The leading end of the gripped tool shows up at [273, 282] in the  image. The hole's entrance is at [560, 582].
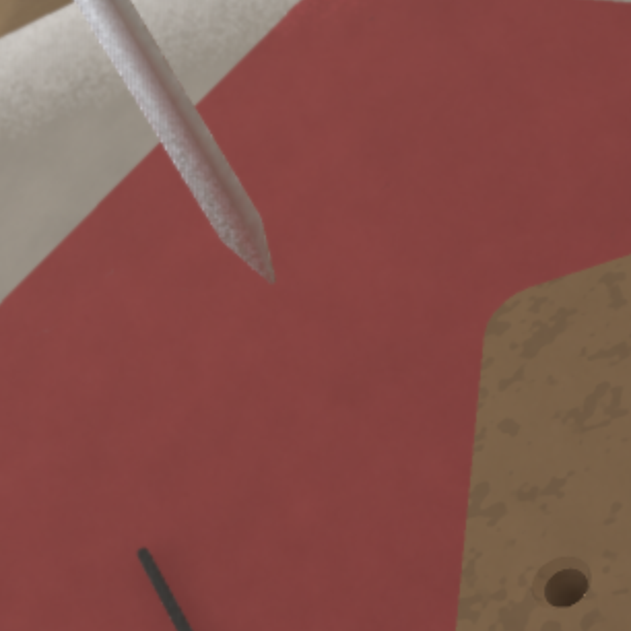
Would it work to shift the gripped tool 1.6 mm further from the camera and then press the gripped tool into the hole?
Not yet. That move goes the wrong way. Swing the gripped tool's upper end 11° to the left and 3° nearer to the camera, pivoting on its lower end. Move the gripped tool 1.6 mm nearer to the camera. Then push it straight in.
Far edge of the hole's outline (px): [548, 569]
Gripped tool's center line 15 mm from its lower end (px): [180, 129]
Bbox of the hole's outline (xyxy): [539, 563, 582, 602]
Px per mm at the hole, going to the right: 11.7

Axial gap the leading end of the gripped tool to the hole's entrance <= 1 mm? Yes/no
No
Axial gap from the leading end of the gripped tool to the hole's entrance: 39.4 mm
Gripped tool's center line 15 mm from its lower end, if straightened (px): [154, 154]
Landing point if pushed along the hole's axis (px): [547, 575]
